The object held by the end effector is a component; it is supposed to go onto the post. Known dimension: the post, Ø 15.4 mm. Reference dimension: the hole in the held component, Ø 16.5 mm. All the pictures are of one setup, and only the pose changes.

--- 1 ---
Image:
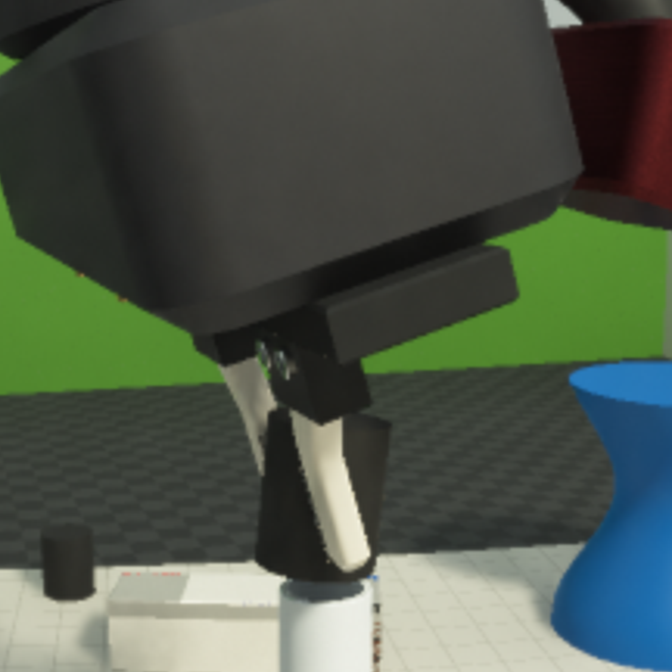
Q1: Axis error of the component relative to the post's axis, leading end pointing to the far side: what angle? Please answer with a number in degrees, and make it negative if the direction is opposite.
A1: -3
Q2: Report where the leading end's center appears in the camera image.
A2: (314, 565)
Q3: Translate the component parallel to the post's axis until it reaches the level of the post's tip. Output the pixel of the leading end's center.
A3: (314, 587)
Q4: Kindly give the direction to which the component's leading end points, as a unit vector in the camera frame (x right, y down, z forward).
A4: [-0.10, 0.99, 0.12]

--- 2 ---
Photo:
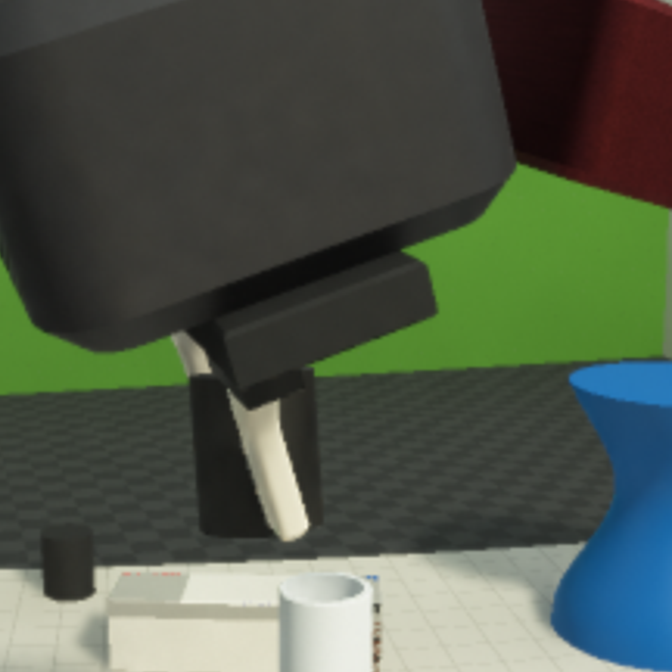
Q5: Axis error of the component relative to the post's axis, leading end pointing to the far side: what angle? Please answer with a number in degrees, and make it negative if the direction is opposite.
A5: -7
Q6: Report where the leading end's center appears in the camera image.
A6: (262, 526)
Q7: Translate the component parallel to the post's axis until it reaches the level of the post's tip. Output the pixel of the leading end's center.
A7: (262, 596)
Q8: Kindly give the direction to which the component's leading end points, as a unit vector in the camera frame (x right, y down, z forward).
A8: [0.06, 1.00, 0.05]

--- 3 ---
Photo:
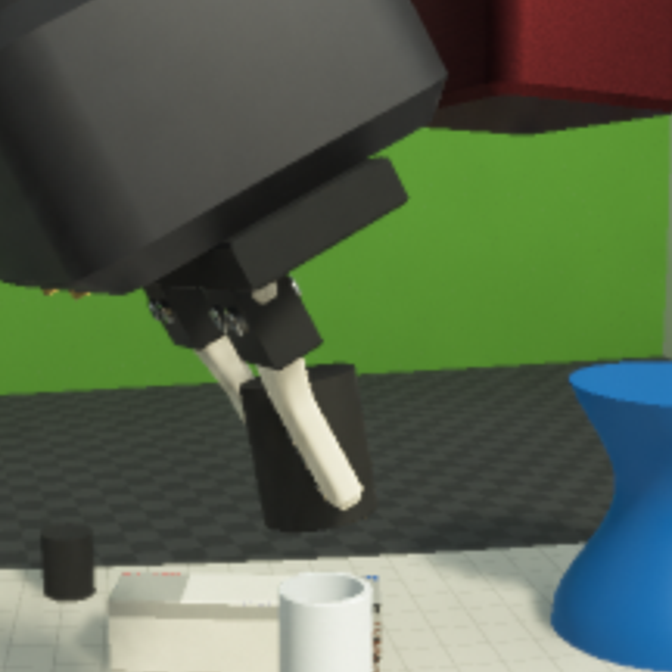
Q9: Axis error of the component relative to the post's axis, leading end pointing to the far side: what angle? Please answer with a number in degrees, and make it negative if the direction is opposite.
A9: -2
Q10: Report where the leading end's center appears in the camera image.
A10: (321, 515)
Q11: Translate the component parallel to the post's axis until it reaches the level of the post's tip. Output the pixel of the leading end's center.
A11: (321, 564)
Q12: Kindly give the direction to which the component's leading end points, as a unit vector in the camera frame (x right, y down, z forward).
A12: [0.17, 0.98, 0.14]

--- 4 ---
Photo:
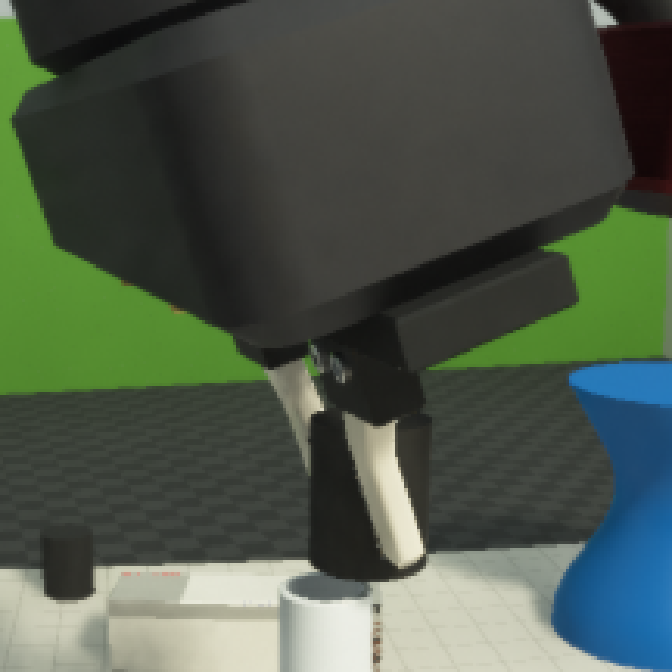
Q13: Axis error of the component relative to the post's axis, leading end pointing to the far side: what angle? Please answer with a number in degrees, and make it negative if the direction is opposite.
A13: 0
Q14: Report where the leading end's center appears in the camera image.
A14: (368, 561)
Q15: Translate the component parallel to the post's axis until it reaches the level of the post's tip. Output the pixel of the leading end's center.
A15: (367, 581)
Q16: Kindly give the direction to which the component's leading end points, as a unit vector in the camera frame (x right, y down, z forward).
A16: [-0.01, 0.99, 0.17]

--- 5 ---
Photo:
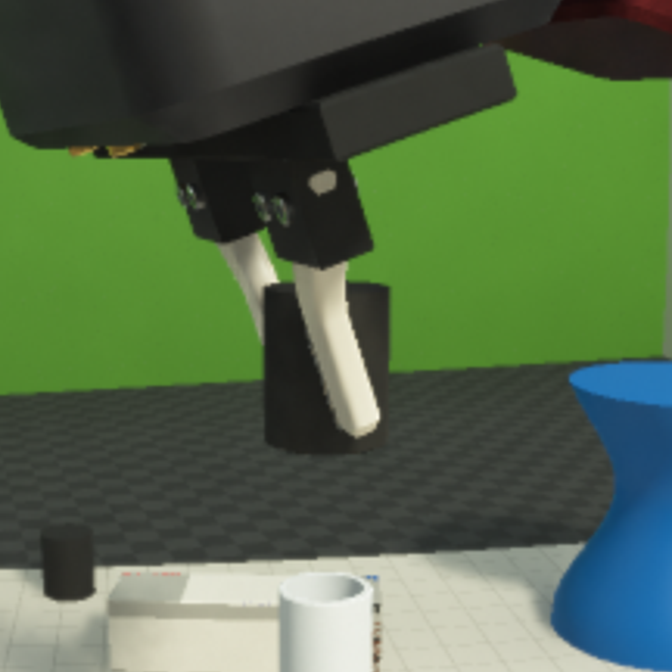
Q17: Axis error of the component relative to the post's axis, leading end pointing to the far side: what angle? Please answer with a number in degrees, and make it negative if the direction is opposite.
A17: 0
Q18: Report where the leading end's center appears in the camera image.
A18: (326, 440)
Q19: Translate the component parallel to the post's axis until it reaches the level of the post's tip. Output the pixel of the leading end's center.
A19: (325, 587)
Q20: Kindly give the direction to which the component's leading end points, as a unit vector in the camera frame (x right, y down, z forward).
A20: [0.00, 0.98, 0.18]

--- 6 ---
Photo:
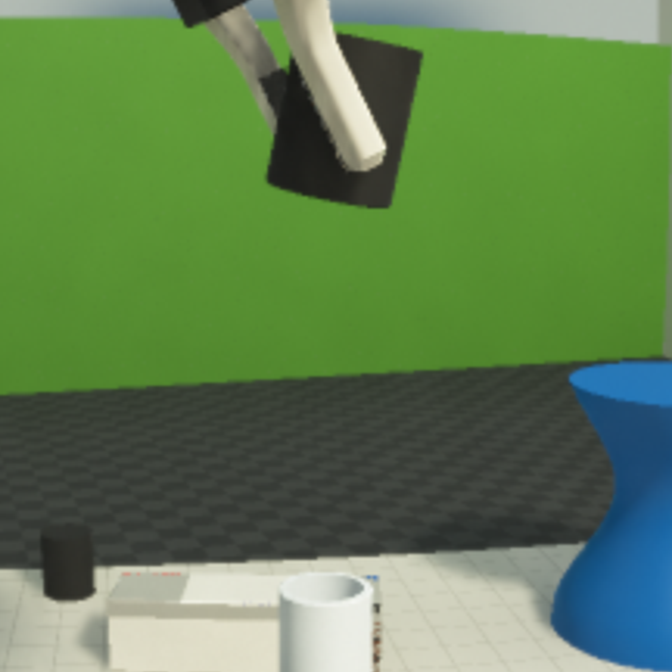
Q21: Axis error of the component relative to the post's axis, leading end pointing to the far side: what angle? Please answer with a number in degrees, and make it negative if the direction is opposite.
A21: 4
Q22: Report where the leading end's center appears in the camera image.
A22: (327, 194)
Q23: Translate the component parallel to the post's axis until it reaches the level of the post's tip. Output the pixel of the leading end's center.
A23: (325, 586)
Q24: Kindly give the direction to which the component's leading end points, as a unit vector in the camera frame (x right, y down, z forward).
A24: [-0.20, 0.95, 0.24]

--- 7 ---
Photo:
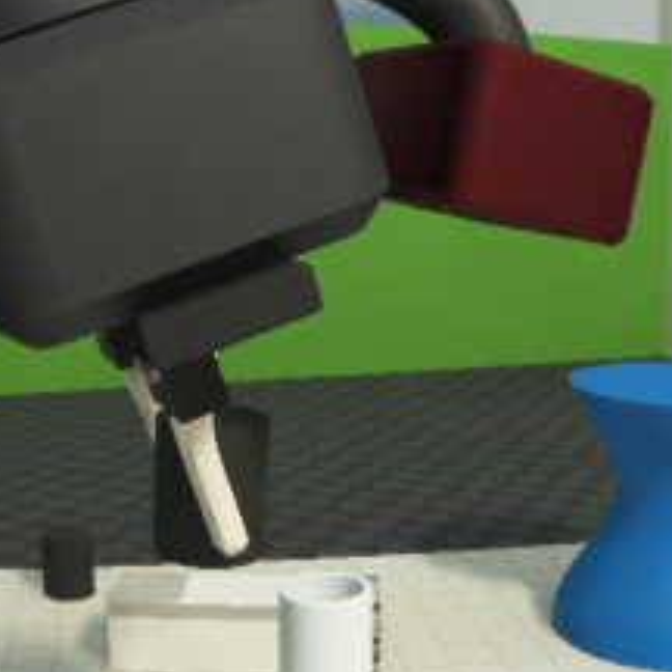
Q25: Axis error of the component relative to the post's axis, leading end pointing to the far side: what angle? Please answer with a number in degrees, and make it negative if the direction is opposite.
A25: -1
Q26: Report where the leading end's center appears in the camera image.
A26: (208, 551)
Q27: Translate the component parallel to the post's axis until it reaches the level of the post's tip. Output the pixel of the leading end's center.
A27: (208, 556)
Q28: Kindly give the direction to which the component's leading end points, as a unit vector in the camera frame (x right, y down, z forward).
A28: [-0.05, 0.99, 0.16]

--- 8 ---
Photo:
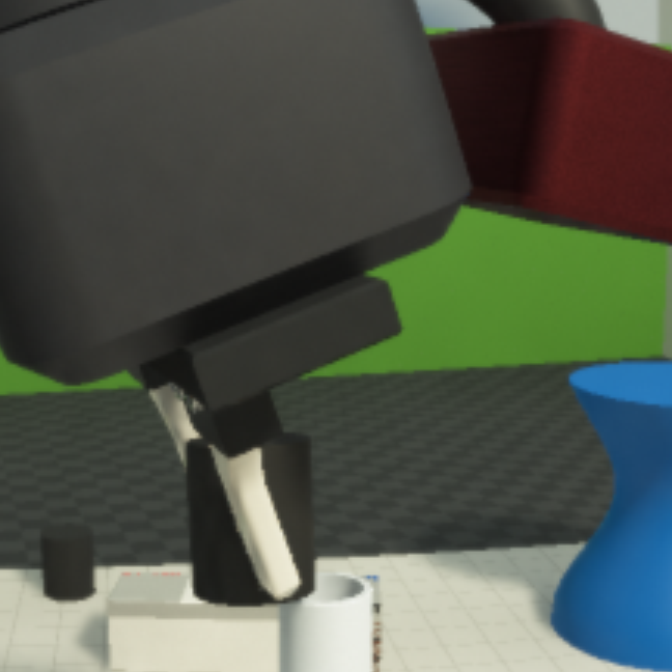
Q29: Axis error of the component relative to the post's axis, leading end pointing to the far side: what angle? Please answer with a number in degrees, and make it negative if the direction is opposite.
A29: -7
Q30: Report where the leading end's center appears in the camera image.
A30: (254, 591)
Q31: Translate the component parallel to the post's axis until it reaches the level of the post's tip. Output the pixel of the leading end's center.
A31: (254, 599)
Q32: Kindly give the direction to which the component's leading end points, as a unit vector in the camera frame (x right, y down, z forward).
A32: [0.03, 1.00, 0.05]
